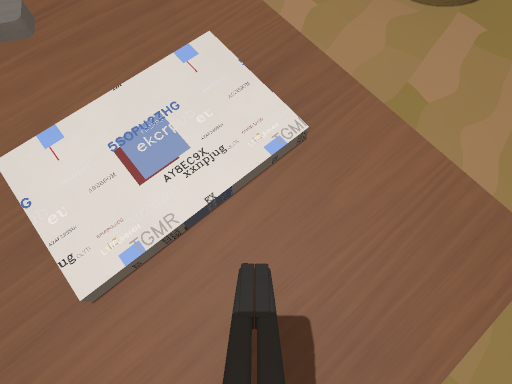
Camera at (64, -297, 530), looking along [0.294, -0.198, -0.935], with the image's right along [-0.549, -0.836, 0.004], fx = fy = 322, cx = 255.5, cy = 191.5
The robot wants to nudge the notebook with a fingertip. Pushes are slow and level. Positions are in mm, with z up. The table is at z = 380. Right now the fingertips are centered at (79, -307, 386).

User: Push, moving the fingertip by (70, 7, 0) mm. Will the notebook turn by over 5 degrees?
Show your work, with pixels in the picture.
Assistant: The push goes from (254, 269) to (165, 156).
In the picture, it goes mostly up.
The center of mass is at (158, 149).
The push's line passes through the center of mass.
Pushing up, through the center of mass, slides it with almost no turn.
Answer: No
